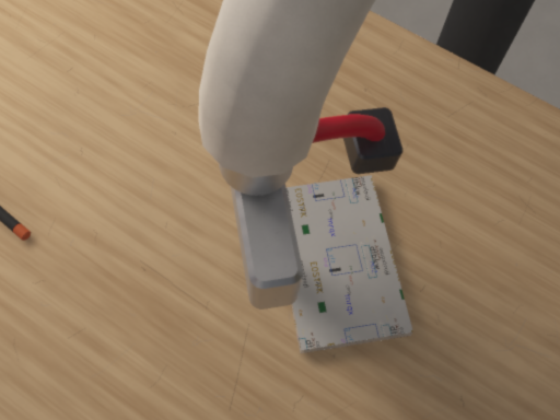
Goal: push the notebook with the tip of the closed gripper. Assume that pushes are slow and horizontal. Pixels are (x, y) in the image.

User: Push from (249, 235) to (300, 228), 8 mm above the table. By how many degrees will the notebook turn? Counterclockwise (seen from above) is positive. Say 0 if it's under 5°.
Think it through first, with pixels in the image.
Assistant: In the image, it goes mostly right.
The center of mass is at (337, 259).
The push's line passes above the center of mass.
Pushing right, above the center of mass, turns it clockwise.
Answer: -10
